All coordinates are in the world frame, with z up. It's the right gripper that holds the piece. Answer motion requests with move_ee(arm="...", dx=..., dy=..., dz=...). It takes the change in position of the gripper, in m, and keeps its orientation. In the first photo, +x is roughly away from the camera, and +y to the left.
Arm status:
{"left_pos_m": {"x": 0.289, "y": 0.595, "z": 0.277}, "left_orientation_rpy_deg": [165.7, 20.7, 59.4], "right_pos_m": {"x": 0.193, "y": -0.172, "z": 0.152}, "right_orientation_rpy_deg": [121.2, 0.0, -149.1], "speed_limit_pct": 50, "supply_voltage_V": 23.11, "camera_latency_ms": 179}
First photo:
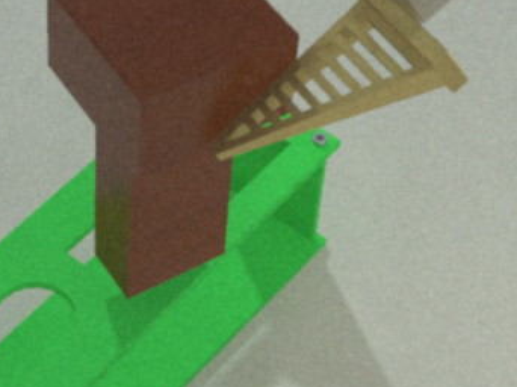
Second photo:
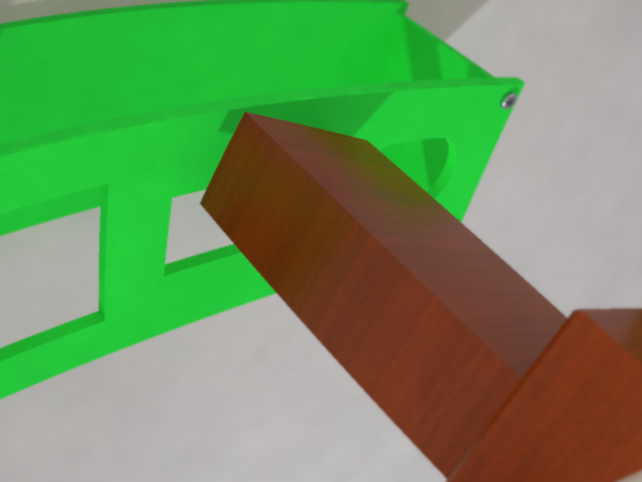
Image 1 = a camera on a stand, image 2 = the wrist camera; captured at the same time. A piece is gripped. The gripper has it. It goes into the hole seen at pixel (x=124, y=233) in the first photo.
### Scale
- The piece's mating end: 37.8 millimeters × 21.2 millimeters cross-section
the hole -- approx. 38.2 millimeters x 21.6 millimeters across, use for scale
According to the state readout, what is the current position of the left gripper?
{"x": 0.289, "y": 0.595, "z": 0.277}
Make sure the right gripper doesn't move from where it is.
move_ee(arm="right", dx=0.000, dy=0.000, dz=0.000)
